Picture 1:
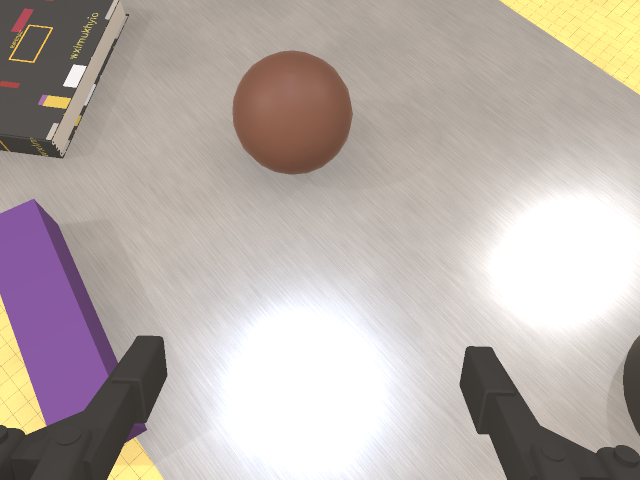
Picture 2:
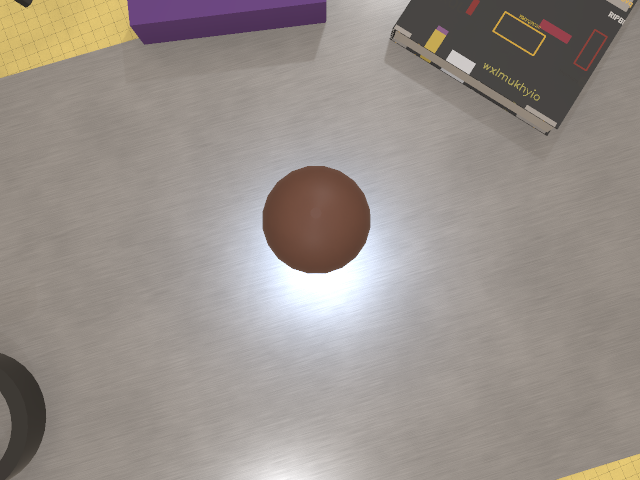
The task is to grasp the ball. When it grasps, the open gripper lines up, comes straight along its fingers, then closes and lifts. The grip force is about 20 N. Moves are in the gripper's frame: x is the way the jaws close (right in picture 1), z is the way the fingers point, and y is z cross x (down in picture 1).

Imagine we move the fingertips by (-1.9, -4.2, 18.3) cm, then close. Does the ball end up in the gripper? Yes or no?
Yes

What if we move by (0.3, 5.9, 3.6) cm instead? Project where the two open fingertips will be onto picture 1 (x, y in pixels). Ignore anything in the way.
(215, 425) and (425, 431)

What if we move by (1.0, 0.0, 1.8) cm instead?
(214, 323) and (479, 332)

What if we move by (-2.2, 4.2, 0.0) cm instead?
(108, 465) and (373, 473)
